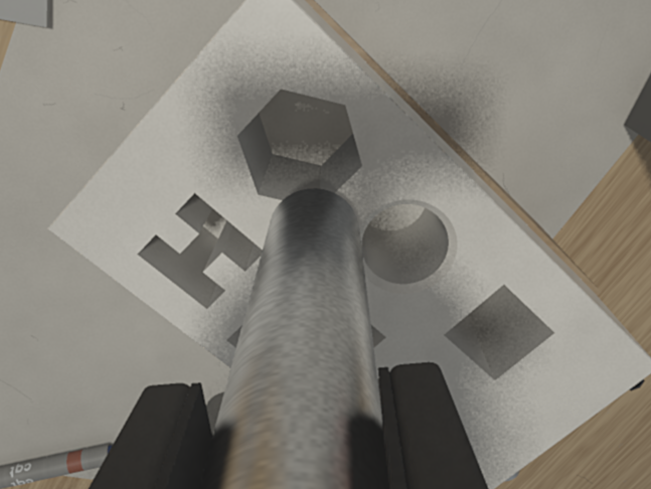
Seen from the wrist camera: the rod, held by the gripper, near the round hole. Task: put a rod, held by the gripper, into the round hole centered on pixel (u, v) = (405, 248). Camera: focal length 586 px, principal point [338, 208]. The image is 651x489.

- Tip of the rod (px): [314, 231]
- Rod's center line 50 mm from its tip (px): [306, 340]
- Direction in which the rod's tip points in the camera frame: [-0.01, -0.35, 0.94]
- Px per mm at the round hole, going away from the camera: 3.3
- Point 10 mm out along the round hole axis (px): [410, 264]
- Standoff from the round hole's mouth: 8.2 mm
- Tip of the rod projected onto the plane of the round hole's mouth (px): [315, 219]
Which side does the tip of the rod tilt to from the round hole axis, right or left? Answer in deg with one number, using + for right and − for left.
0
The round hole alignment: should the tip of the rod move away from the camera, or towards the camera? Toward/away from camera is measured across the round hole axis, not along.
Away
